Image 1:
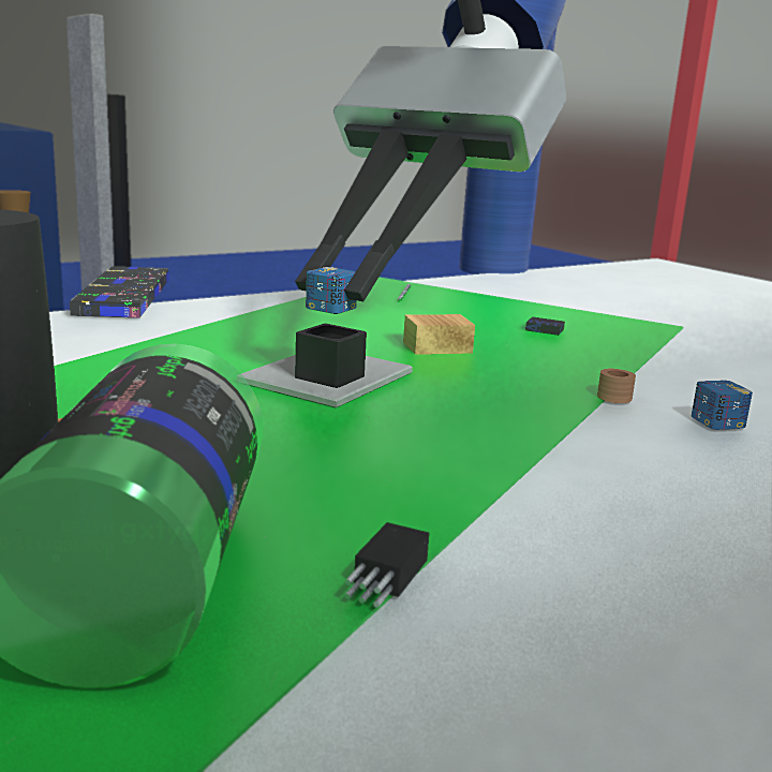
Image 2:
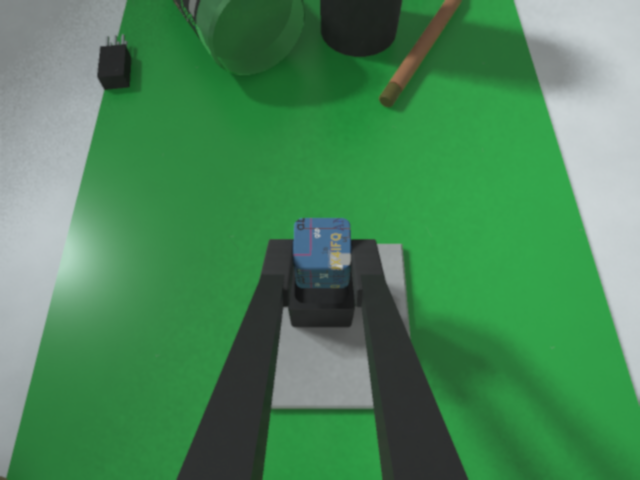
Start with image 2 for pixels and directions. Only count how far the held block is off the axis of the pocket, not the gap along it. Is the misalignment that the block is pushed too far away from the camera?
Yes
